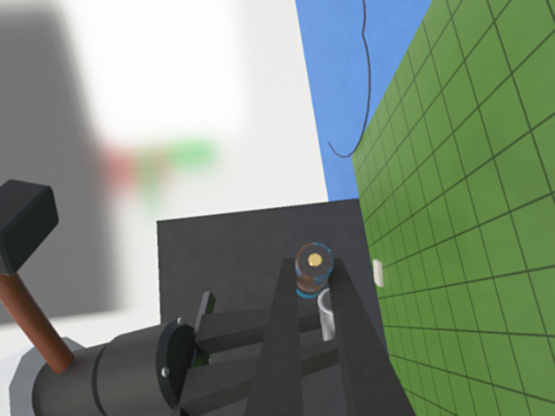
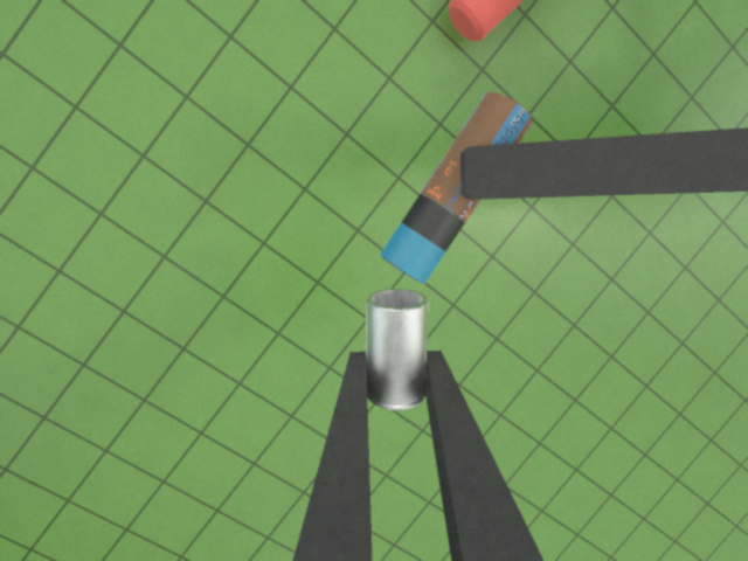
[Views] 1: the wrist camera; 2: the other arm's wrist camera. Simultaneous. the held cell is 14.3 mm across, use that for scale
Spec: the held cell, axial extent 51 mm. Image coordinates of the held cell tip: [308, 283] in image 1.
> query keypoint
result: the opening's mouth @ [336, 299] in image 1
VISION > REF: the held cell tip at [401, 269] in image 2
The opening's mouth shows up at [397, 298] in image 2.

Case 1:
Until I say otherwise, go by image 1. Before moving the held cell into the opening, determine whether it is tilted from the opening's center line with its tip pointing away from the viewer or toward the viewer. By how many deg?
Away, 34.0 degrees
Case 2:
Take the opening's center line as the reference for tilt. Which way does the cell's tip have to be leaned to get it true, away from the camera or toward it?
Toward
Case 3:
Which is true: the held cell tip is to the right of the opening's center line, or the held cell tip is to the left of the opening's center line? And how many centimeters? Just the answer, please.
Left, 1.3 cm
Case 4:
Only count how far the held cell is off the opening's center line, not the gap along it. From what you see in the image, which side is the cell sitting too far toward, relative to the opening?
The left
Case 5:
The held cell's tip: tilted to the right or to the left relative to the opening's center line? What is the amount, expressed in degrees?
Left, 6.2 degrees
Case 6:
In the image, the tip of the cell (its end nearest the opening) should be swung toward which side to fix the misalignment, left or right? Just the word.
right
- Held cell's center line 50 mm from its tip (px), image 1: [315, 260]
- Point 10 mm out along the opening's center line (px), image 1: [334, 286]
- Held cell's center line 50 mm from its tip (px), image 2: [509, 107]
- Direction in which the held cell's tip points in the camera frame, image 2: [-0.54, 0.83, 0.12]
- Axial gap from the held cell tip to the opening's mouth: 1.3 cm
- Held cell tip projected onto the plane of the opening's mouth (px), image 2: [401, 315]
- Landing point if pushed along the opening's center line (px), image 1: [311, 301]
